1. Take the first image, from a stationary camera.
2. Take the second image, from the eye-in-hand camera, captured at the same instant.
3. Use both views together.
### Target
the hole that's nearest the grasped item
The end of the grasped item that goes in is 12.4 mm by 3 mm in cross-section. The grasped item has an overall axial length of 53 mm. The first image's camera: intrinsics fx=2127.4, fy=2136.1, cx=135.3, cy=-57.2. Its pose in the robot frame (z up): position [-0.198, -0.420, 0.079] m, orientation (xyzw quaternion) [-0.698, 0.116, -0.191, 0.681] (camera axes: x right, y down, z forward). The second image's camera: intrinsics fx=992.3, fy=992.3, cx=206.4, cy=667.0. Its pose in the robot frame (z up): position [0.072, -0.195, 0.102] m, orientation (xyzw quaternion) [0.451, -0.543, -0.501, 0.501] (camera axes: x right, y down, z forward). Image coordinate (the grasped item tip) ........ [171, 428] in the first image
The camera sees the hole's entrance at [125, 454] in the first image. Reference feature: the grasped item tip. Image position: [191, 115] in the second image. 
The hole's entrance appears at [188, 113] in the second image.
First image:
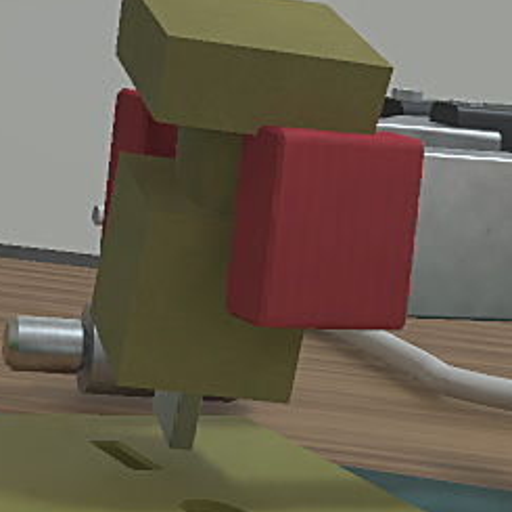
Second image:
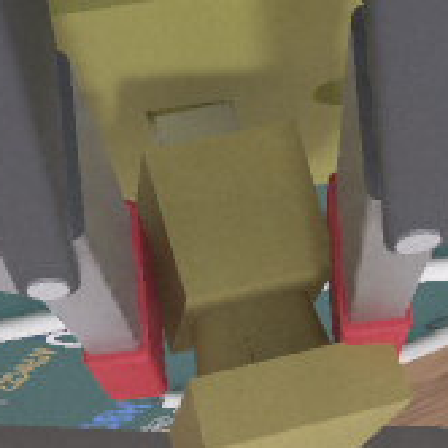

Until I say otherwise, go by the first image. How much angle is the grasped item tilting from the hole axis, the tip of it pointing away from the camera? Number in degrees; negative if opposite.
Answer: 10
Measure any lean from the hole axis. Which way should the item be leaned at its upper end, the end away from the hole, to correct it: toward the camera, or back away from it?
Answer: Back away from it
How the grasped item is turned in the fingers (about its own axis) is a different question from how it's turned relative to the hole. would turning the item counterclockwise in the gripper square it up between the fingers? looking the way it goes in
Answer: yes
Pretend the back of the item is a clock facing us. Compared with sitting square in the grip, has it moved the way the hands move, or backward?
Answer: It has moved the way the hands move, 14°.
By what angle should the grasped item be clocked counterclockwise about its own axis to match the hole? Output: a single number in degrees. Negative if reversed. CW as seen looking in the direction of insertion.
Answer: 14
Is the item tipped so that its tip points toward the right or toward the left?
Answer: Its tip points toward the left.
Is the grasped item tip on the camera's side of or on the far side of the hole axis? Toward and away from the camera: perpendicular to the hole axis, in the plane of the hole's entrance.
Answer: far side
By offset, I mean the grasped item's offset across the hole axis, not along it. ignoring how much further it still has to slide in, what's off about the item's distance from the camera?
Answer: it's too far
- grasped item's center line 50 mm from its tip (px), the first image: [248, 39]
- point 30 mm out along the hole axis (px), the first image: [151, 211]
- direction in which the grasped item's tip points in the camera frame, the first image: [-0.18, 0.97, 0.18]
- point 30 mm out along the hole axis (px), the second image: [206, 305]
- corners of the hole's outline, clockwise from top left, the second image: [146, 113], [228, 101], [230, 113], [149, 124]
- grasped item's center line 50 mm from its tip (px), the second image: [285, 434]
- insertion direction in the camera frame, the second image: [-0.09, -1.00, 0.00]
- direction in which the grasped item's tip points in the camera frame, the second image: [-0.28, -0.96, 0.01]
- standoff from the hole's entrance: 0.0034 m
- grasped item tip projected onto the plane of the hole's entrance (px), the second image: [189, 92]
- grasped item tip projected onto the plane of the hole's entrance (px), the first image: [168, 456]
